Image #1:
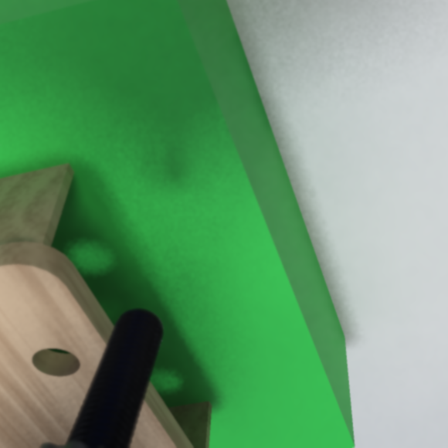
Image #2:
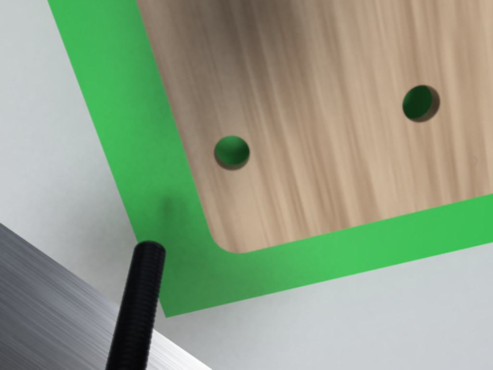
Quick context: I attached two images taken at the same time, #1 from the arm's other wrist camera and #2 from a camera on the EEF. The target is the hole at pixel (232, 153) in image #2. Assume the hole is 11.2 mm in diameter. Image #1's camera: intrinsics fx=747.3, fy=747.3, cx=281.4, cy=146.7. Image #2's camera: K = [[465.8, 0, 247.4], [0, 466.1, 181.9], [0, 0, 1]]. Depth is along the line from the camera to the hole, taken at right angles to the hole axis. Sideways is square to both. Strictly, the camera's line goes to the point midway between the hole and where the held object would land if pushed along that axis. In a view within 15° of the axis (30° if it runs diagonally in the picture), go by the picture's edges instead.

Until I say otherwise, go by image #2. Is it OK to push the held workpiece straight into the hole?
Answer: Not yet. Tilt the held workpiece's tail end 8° left and 19° closer to the camera, pivoting on its leading end. Shift the held workpiece 13.3 mm right and 34.8 mm closer to the camera. Then slide it straight in.
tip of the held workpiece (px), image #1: (140, 328)
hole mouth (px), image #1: (56, 362)
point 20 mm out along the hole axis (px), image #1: (35, 441)
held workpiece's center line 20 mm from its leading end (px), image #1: (118, 389)
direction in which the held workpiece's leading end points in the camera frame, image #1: [0.01, -0.31, 0.95]
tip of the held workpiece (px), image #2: (150, 250)
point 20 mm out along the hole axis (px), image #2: (228, 171)
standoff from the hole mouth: 11.7 mm
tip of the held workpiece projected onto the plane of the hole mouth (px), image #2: (157, 235)
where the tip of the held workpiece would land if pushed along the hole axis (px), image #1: (147, 284)
